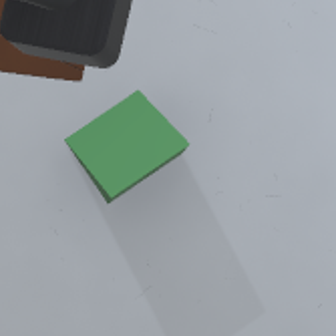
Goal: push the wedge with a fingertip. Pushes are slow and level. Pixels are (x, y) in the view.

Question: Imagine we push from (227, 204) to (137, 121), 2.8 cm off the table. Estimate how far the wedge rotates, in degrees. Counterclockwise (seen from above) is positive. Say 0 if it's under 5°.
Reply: 50
